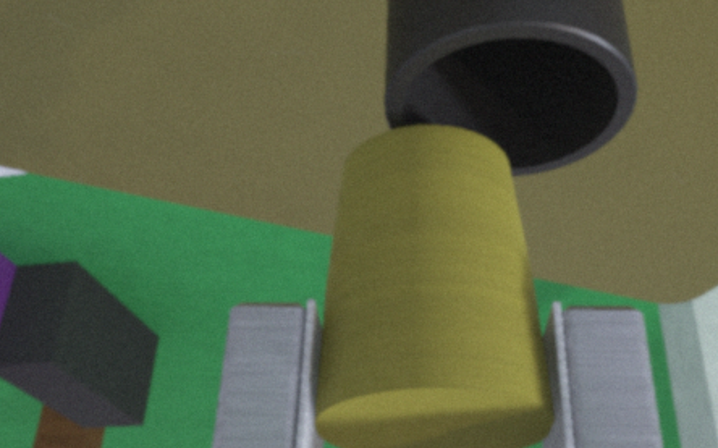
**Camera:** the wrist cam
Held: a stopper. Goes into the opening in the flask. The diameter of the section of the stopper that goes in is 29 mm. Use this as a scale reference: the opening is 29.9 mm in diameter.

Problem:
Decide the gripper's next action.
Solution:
Shift the stopper 12 mm right and 12 mm towards the camera. Then guide it straight in.

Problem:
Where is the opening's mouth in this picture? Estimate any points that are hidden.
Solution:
(508, 110)

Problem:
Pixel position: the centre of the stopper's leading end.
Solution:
(424, 175)

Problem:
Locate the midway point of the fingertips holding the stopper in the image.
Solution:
(432, 330)

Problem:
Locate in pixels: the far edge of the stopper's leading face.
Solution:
(429, 218)

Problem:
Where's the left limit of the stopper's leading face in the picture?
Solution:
(342, 180)

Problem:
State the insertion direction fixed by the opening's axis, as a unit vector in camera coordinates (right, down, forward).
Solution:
[0.04, -0.84, 0.54]

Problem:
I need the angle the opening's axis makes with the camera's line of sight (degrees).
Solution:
52

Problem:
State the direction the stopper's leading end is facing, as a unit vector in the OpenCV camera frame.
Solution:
[0.01, -0.84, 0.54]

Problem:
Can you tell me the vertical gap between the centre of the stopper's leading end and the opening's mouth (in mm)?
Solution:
3

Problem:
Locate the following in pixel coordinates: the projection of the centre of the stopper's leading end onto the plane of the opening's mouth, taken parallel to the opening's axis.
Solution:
(424, 161)

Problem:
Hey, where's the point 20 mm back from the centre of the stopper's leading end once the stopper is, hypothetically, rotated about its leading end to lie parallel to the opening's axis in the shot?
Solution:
(425, 294)
